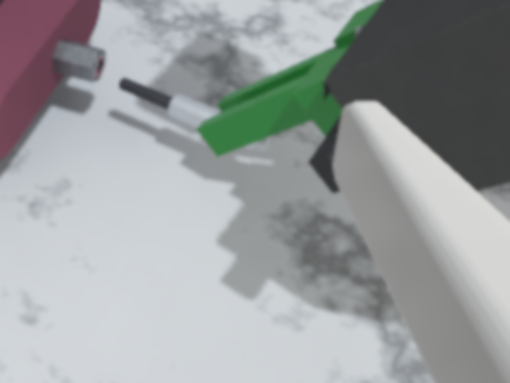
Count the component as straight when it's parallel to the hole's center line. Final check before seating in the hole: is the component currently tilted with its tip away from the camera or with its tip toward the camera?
It is tilted with its tip 7° away from the camera.

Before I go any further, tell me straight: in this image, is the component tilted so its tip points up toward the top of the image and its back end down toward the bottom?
Yes

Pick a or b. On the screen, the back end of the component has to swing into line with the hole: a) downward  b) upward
b

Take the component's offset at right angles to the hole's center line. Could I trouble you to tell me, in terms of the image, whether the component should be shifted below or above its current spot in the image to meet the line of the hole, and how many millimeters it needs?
Above, 3.0 mm

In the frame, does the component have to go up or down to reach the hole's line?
It has to go up in the frame.

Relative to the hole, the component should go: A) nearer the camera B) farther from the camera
A
